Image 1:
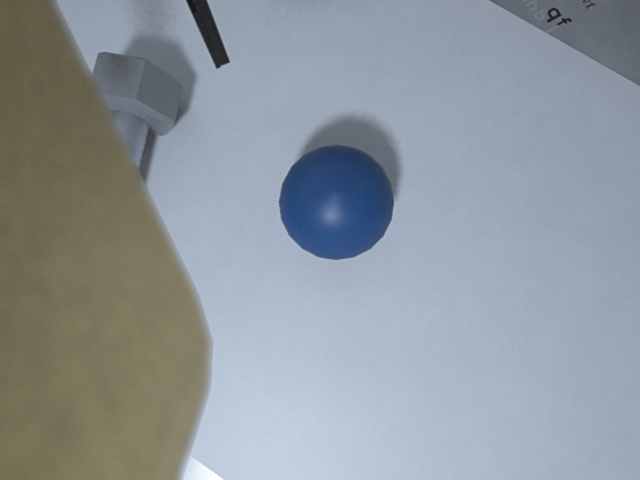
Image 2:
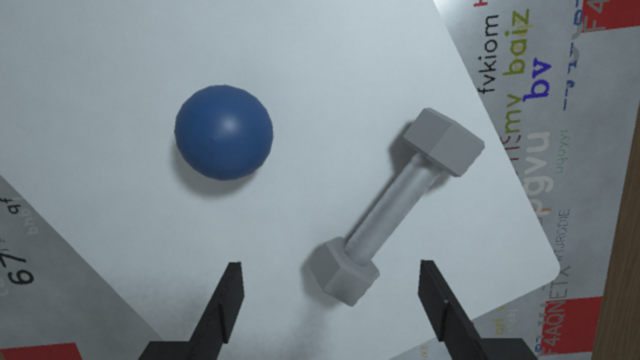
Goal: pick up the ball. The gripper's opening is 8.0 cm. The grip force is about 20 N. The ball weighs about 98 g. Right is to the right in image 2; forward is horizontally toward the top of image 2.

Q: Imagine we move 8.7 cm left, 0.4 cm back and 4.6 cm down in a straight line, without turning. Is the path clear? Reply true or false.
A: true
